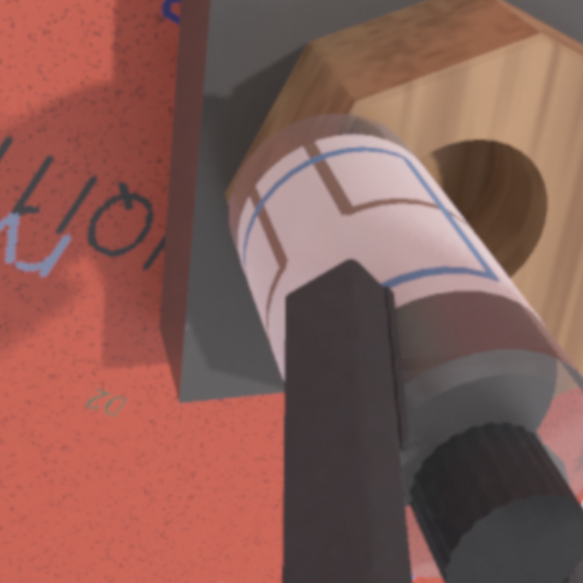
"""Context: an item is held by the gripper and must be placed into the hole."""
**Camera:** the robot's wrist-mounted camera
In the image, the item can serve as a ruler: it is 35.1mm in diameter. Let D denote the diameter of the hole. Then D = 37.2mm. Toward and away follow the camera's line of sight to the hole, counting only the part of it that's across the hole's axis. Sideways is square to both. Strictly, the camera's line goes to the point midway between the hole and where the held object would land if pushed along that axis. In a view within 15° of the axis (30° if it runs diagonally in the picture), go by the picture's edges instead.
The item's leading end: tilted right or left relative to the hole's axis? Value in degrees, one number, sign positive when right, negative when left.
1
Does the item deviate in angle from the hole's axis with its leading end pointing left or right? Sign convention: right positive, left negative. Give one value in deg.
1
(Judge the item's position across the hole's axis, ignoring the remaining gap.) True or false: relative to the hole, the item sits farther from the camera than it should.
False
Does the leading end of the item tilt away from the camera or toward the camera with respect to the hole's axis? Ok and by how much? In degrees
Away, 1 degree
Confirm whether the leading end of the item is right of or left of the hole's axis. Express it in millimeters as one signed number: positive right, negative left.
-17.9
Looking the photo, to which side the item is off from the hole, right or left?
Left
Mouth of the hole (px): (461, 226)
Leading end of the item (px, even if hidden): (324, 199)
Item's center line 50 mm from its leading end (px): (416, 366)
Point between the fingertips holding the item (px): (436, 381)
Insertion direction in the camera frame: [-0.35, -0.45, 0.82]
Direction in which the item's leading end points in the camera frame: [-0.32, -0.45, 0.83]
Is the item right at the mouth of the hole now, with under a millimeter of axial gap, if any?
Yes
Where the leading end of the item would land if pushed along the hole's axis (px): (323, 197)
